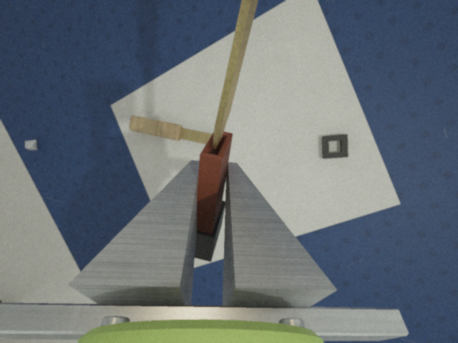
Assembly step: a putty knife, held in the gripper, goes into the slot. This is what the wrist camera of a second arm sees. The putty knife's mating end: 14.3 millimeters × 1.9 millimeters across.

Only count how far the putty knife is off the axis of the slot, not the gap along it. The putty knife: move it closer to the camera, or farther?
Farther

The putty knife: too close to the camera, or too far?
Too close

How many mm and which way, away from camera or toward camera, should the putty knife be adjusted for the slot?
1.8 mm away from the camera.

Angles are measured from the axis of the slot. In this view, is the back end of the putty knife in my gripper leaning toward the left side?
No

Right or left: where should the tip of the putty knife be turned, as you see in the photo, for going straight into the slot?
right

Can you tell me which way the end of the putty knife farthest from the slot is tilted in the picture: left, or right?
Right
